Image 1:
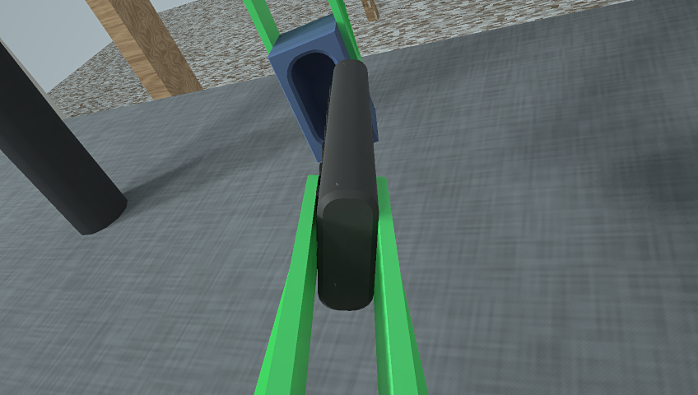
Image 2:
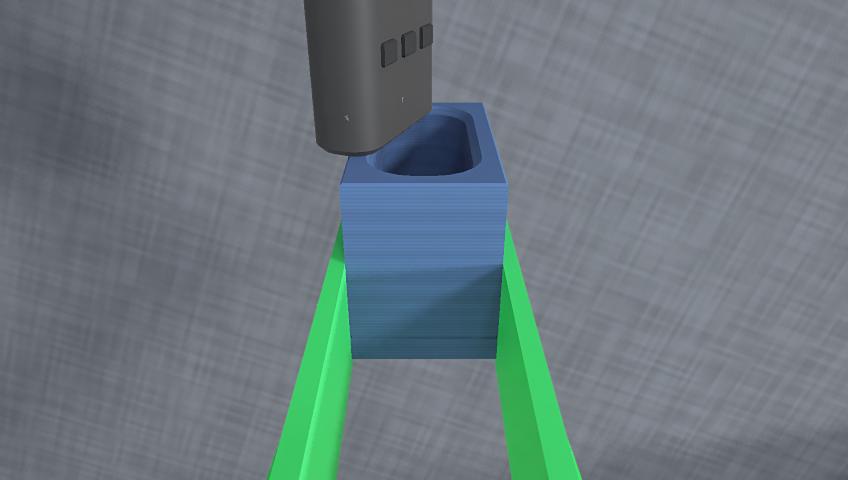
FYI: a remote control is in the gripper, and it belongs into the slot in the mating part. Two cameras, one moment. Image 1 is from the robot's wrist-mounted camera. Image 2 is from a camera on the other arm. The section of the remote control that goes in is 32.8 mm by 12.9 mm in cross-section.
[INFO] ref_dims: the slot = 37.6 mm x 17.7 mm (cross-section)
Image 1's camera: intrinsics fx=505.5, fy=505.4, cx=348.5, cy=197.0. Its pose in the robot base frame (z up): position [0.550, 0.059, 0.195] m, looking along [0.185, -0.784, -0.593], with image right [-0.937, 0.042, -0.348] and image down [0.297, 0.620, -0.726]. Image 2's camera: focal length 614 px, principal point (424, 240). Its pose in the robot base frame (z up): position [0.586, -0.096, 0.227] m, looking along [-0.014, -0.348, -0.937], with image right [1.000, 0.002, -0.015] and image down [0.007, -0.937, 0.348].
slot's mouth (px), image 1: (325, 101)
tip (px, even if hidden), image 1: (349, 100)
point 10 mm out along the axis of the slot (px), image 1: (324, 110)
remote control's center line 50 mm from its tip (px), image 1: (348, 157)
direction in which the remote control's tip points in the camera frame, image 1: [0.01, -0.51, 0.86]
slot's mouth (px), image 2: (423, 135)
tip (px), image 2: (378, 129)
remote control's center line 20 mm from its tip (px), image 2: (374, 24)
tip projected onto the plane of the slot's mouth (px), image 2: (378, 130)
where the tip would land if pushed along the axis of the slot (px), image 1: (349, 100)

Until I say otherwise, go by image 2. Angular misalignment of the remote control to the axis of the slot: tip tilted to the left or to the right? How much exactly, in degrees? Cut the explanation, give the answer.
0 degrees

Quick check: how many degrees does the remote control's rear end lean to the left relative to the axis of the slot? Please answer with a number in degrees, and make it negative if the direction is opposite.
0

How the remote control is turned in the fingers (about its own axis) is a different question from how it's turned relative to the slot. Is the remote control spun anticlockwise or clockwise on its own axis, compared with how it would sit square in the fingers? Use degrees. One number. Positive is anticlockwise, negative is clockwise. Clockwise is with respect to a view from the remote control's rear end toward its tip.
0

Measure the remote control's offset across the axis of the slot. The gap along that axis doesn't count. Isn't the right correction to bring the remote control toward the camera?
Yes

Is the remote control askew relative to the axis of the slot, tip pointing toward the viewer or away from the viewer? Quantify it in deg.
0 degrees

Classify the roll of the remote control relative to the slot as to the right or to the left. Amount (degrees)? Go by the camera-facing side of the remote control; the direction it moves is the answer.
left, 23 degrees
